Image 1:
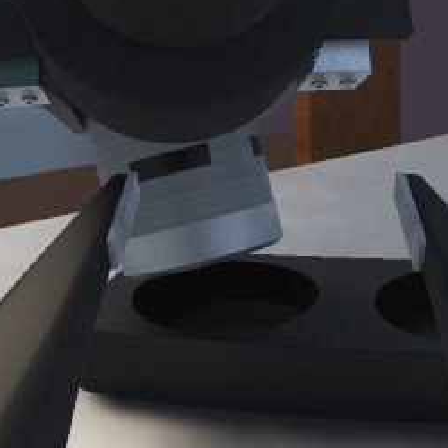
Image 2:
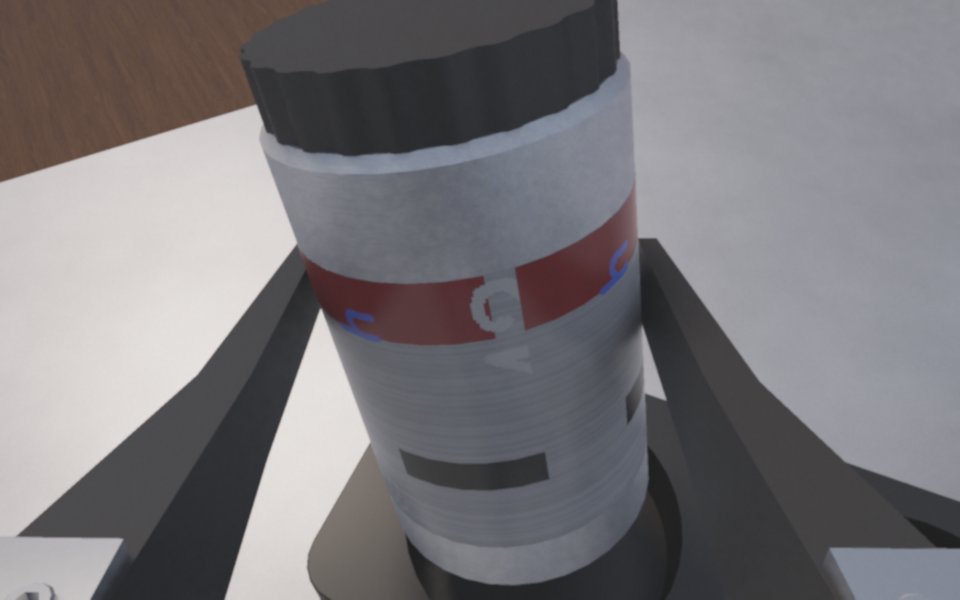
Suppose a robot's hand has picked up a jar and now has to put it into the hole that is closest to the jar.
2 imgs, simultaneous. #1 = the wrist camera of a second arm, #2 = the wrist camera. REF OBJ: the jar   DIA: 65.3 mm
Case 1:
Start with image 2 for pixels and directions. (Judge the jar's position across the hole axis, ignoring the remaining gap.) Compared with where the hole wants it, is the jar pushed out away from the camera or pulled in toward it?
Pushed out
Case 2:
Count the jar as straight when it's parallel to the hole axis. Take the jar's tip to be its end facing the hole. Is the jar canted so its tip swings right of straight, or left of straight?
Right
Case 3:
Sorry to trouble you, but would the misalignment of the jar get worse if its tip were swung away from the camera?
No
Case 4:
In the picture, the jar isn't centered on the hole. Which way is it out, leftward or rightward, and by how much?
Leftward, 8 mm
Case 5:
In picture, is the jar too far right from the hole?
No
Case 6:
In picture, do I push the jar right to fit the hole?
Yes
